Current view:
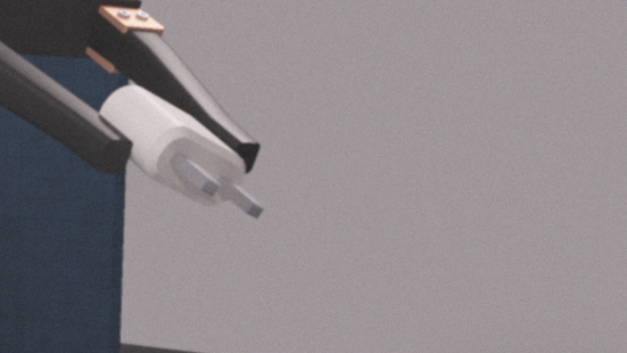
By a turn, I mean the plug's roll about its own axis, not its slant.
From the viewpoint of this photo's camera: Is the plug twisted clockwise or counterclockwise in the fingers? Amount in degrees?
Clockwise, 21°
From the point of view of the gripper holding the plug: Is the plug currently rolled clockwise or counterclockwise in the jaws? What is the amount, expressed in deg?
Counterclockwise, 21°
